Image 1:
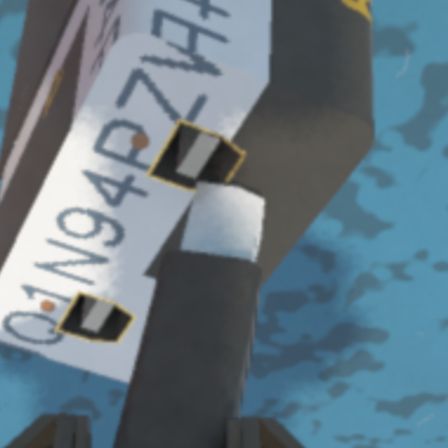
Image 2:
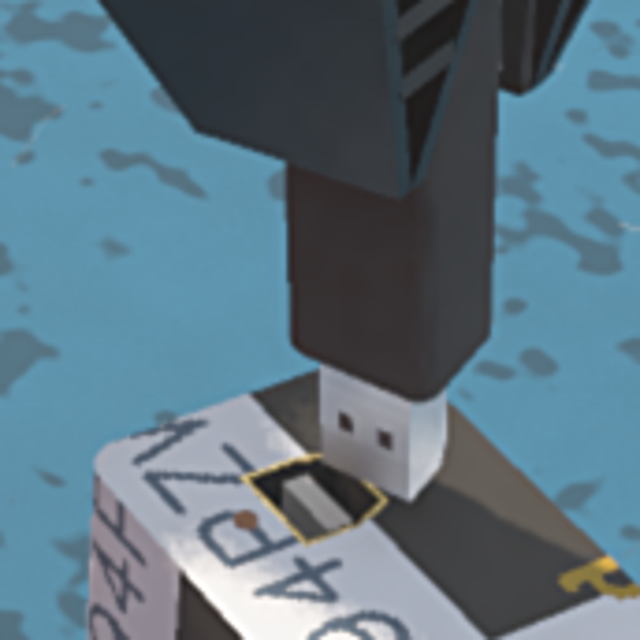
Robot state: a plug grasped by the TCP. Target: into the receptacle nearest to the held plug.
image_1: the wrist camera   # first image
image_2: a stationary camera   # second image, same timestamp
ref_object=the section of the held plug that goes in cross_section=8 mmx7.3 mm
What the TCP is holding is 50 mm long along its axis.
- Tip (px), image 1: (229, 212)
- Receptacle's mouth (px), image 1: (197, 161)
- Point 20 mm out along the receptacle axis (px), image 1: (187, 305)
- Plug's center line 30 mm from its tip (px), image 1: (179, 431)
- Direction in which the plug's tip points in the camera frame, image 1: [0.19, -0.84, 0.52]
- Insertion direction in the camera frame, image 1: [0.06, -0.87, 0.50]
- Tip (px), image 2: (390, 455)
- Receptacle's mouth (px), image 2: (318, 494)
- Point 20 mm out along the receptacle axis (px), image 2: (339, 289)
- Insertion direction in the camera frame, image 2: [-0.07, 0.71, 0.70]
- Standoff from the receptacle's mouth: 3.5 mm
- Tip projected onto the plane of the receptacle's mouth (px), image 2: (386, 489)
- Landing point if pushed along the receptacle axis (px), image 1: (231, 188)

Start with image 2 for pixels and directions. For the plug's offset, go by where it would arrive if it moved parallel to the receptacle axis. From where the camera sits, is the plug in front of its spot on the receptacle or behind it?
behind

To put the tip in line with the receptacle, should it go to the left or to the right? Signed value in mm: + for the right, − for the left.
-5.2

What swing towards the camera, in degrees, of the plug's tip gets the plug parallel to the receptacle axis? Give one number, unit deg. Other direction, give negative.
+5

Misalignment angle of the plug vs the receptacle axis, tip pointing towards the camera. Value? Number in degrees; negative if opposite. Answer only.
-5

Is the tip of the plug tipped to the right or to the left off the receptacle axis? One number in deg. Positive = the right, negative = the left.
+5

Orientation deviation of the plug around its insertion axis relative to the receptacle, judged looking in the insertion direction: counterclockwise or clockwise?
counterclockwise

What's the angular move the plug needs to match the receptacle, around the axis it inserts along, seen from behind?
24 degrees clockwise

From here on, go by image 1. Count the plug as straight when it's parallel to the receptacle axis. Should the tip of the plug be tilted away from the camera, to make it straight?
No

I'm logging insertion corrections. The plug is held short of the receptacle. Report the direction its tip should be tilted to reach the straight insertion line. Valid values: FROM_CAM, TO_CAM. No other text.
TO_CAM

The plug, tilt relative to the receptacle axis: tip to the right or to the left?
Right

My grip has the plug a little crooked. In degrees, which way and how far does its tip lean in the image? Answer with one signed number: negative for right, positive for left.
-7°
